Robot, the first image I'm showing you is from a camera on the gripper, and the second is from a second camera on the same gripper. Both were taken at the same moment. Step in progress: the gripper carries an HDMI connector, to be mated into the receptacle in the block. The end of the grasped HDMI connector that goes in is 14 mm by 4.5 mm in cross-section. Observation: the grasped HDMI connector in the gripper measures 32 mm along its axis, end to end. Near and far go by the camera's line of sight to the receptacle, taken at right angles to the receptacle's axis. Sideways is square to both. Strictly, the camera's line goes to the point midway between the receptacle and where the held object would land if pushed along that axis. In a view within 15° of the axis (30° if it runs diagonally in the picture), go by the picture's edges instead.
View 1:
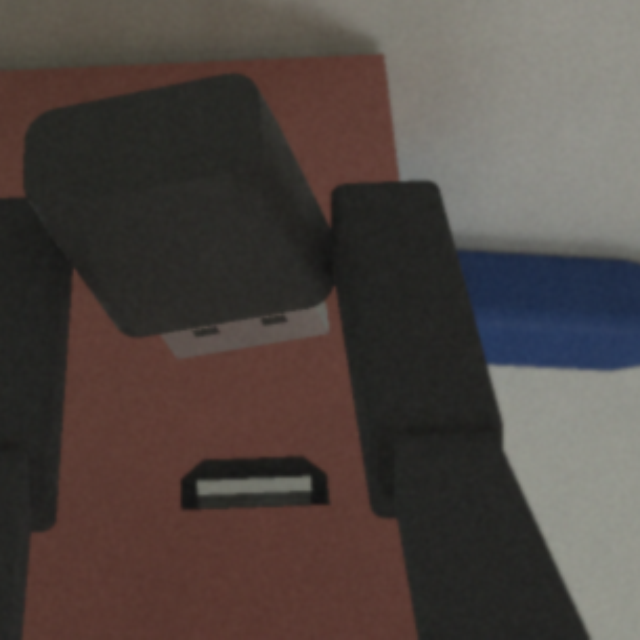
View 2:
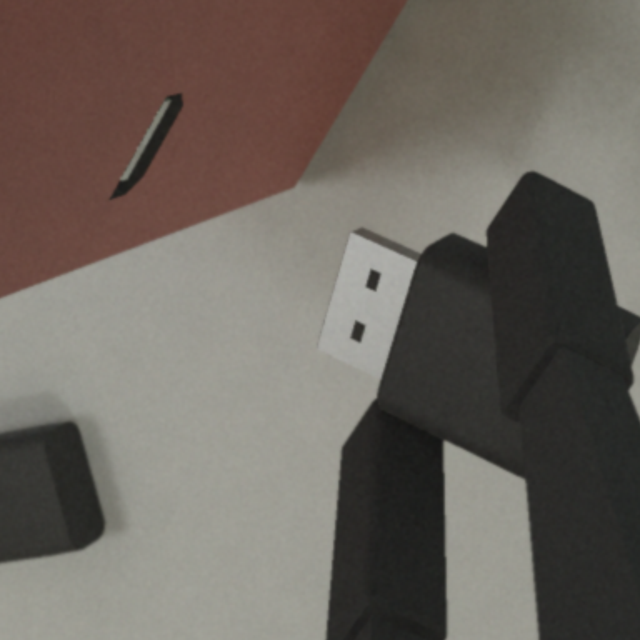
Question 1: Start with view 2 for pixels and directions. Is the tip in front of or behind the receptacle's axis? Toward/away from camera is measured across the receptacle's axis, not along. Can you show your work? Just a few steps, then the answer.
View 2: tip at [341, 285], receptacle at [150, 145]
View 1: tip at [251, 324], receptacle at [254, 482]
Let g be the gap along the axis, d the offset away from view 2's camera, and s the offset downward in view 2
s ≈ -1.6 mm
In view 2 it looks 25.6 mm out along the axis: 0.93 g + 0.37 d = 25.6
In view 1 it looks 13.5 mm out along the axis: 0.39 g + 0.83 d - 0.4 s = 13.5
Solving: g = 26.3 mm, d = 3.1 mm
So: behind
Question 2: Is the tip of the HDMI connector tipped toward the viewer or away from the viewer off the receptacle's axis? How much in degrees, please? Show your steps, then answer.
If it were straight, the HDMI connector would be seen about 77° from end-on
It's seen about 70° from end-on
Its rear end leans 77 - 70 = 7° toward the viewer, so its tip points away from the viewer
So: 7° away
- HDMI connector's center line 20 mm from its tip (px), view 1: [185, 215]
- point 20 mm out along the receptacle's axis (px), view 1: [253, 392]
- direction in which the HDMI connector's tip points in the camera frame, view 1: [0.31, 0.61, 0.73]
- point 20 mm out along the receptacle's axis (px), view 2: [282, 255]
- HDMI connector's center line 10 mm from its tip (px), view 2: [420, 322]
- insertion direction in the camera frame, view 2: [-0.76, -0.58, 0.28]
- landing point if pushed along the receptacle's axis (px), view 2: [167, 140]
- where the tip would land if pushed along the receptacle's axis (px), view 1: [252, 448]
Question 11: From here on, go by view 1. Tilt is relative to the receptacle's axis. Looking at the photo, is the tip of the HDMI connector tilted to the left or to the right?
To the right.
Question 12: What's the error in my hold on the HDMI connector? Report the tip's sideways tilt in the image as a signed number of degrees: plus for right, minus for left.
16°
